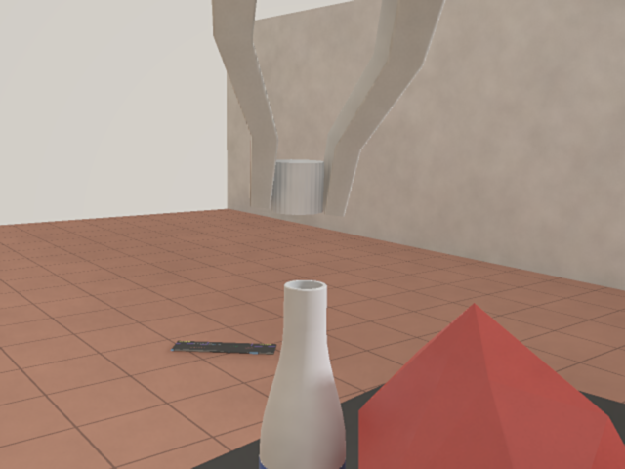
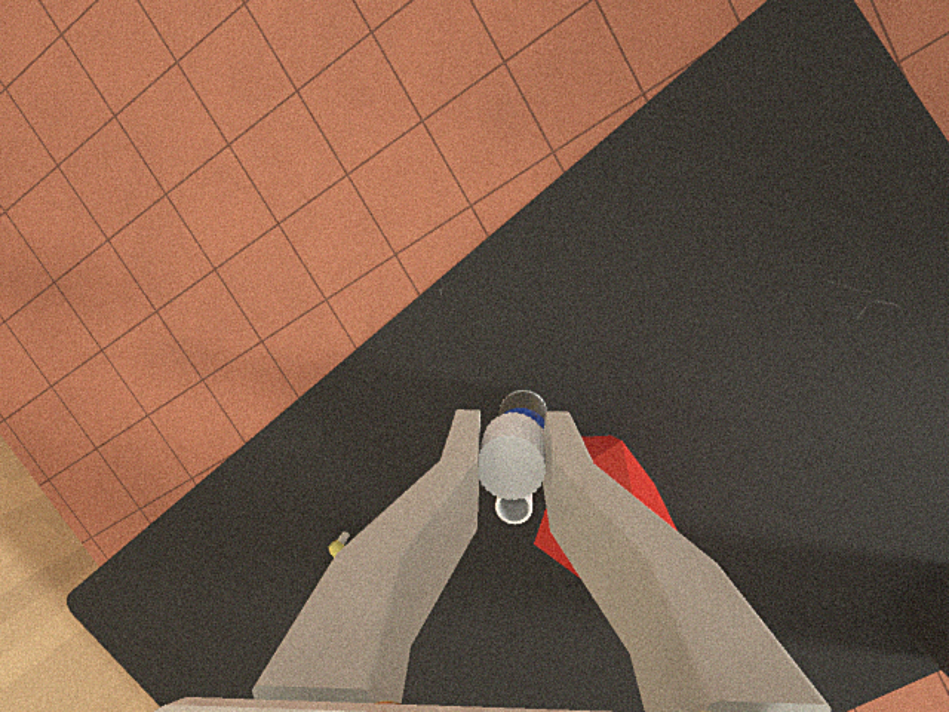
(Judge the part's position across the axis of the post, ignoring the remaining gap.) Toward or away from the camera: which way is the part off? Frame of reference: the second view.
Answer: Toward the camera
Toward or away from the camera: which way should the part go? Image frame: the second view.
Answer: Away from the camera
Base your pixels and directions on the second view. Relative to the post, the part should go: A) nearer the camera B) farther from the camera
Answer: B
